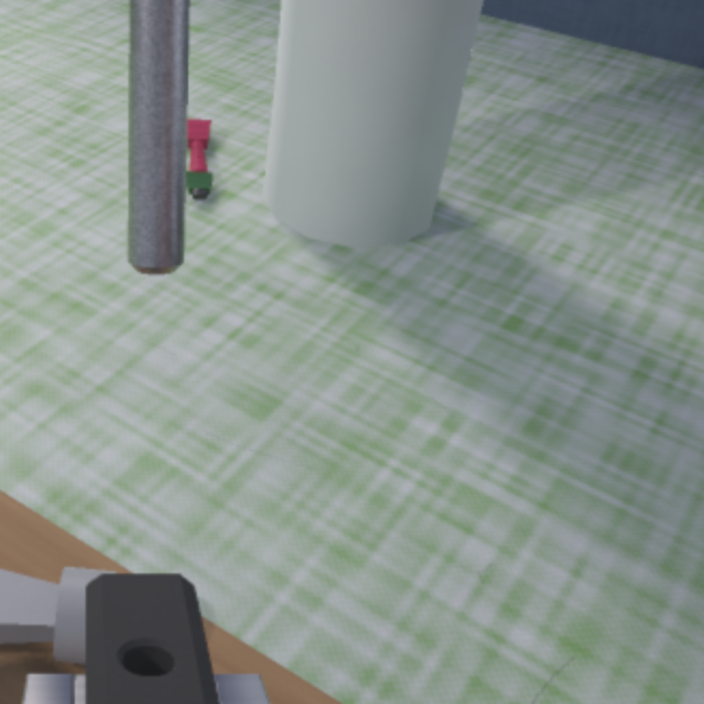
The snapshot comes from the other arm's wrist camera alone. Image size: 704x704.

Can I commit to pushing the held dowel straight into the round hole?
Yes. It's lined up and straight, so push it straight in.
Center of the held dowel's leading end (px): (155, 270)
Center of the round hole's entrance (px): (148, 656)
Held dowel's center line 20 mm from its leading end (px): (158, 69)
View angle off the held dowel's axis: 78°
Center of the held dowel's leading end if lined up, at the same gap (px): (156, 270)
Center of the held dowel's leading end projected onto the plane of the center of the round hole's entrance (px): (148, 657)
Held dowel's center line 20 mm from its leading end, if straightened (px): (159, 69)
